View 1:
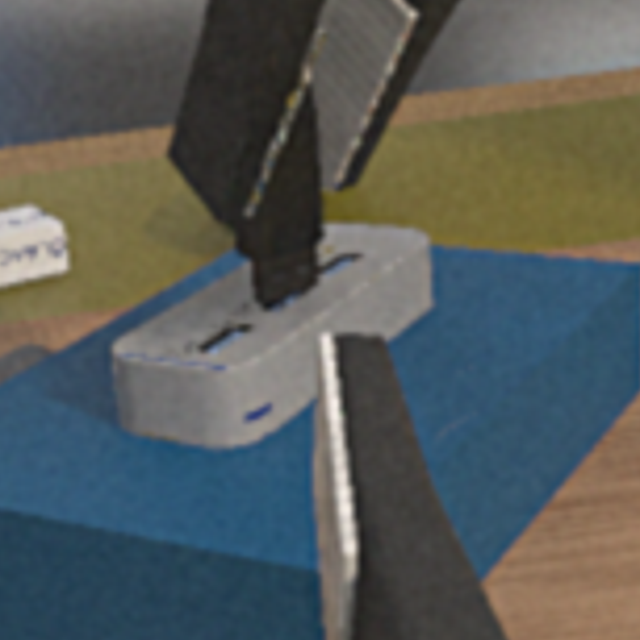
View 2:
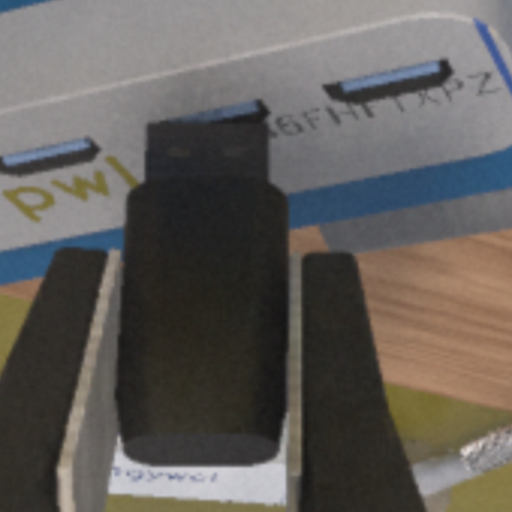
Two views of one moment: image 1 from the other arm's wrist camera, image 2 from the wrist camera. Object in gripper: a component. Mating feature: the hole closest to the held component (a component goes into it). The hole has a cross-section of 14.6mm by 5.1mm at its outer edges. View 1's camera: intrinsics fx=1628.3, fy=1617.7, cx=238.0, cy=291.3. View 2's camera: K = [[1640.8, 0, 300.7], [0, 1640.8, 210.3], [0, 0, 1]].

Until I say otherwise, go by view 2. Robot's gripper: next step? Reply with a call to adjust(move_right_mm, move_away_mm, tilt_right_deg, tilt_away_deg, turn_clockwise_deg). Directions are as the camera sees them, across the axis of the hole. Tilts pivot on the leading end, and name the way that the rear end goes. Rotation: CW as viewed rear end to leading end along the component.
adjust(0.3, -0.1, -1, 2, -23)
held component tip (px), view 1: (284, 292)
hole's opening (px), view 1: (284, 298)
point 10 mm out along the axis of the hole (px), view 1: (280, 247)
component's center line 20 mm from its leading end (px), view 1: (276, 190)
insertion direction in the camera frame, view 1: [0.09, 0.95, 0.31]
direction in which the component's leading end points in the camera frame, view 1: [0.08, 0.93, 0.35]
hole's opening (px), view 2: (211, 123)
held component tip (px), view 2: (208, 132)
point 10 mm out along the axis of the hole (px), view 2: (208, 197)
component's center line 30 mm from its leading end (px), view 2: (203, 366)
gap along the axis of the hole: 0.0012 m
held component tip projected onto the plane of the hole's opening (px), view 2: (209, 123)
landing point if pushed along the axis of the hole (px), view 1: (284, 298)
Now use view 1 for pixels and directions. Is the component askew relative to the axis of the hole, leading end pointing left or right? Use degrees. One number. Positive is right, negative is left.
-0.4
